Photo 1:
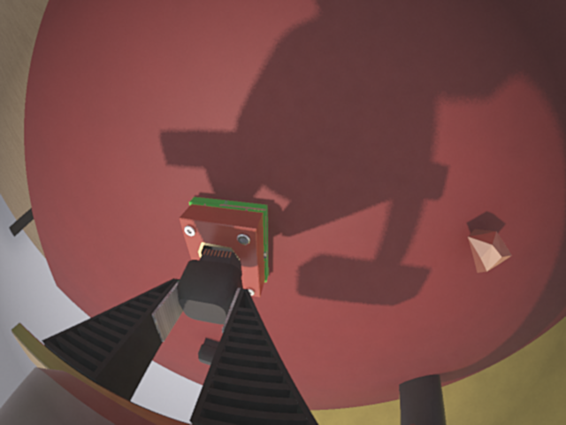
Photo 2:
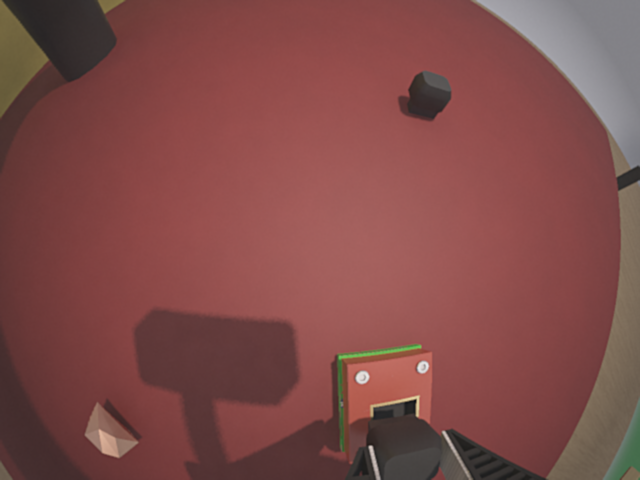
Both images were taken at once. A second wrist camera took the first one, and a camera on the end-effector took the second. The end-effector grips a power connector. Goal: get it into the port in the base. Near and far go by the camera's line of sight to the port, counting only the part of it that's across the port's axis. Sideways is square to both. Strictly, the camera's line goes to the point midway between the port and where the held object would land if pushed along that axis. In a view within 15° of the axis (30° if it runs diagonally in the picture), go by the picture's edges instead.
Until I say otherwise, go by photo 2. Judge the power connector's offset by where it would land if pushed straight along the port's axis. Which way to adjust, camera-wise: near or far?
Near.
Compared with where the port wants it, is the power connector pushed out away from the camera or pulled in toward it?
Pushed out
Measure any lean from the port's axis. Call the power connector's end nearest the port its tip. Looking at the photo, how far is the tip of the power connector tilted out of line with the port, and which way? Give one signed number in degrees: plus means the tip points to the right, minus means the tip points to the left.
5°
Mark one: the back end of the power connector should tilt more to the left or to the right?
right
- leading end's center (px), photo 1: (220, 261)
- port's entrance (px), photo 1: (218, 258)
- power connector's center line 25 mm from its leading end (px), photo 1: (205, 306)
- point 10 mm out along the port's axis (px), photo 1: (211, 272)
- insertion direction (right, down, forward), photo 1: [0.15, -0.55, 0.82]
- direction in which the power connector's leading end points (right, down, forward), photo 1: [0.06, -0.55, 0.83]
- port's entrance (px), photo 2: (395, 418)
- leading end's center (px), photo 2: (391, 431)
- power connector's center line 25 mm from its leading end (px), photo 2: (410, 464)
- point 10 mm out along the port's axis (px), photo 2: (404, 427)
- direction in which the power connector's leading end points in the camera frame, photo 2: [0.00, 0.23, 0.97]
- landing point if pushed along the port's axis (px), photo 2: (387, 426)
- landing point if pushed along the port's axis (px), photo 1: (224, 253)
